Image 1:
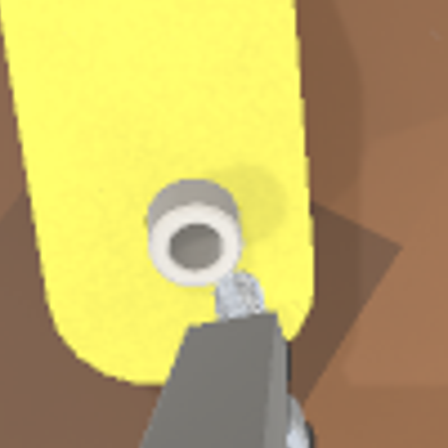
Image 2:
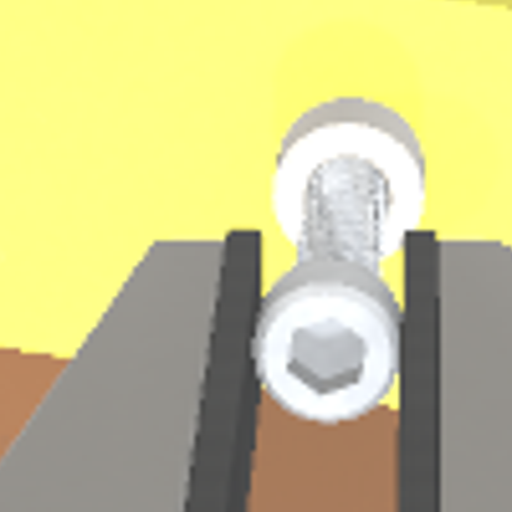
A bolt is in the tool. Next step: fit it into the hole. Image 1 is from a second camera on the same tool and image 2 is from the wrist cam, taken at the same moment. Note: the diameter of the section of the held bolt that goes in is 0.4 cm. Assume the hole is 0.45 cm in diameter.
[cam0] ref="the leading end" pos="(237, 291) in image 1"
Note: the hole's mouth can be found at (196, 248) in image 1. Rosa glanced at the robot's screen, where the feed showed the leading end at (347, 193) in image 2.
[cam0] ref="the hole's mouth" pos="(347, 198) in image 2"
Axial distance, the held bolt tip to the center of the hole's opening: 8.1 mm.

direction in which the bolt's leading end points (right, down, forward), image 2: [0.04, -0.34, 0.94]
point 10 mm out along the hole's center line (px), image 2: (341, 263)
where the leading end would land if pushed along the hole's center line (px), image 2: (352, 145)
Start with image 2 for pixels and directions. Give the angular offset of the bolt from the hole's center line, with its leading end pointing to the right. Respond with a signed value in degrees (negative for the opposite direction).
1
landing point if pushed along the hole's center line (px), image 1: (230, 242)
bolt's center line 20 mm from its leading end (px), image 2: (329, 334)
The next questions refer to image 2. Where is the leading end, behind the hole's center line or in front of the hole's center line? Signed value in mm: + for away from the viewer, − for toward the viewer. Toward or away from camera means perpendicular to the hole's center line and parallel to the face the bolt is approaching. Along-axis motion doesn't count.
-3
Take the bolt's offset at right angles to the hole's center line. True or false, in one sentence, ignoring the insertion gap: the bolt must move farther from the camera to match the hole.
True, it must move farther from the camera.
